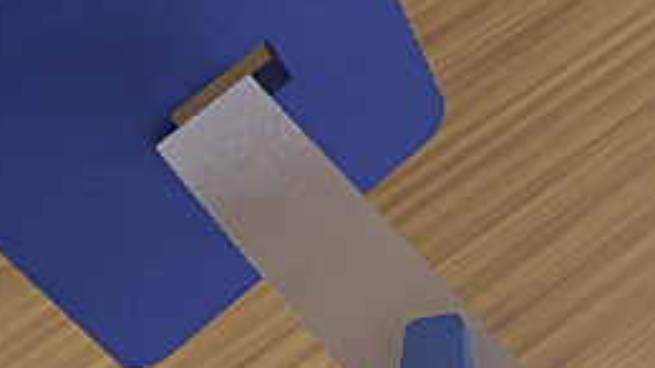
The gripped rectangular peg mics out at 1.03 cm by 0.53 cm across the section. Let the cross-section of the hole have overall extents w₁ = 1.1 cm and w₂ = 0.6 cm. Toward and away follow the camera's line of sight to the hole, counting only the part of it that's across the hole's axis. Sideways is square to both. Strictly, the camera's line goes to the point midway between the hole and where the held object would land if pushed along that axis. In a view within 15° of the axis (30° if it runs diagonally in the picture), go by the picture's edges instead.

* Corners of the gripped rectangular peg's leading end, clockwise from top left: x=159, y=143, x=243, y=76, x=258, y=101, x=176, y=166
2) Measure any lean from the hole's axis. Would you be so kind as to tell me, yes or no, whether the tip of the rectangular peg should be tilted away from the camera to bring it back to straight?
Yes
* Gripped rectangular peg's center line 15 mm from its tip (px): x=306, y=231
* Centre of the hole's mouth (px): x=233, y=96
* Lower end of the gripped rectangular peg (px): x=209, y=121
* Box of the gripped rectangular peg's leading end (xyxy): [159, 76, 258, 166]
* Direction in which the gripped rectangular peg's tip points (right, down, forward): [-0.61, -0.59, 0.53]
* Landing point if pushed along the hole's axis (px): x=207, y=118
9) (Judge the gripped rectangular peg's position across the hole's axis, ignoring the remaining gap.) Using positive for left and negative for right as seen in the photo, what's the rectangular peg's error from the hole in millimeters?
+3 mm
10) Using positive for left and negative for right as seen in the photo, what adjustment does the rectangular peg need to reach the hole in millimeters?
-3 mm
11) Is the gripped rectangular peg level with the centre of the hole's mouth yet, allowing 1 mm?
Yes
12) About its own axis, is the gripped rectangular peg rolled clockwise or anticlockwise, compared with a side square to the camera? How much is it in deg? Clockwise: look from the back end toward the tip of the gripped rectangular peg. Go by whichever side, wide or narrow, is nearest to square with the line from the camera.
5° clockwise
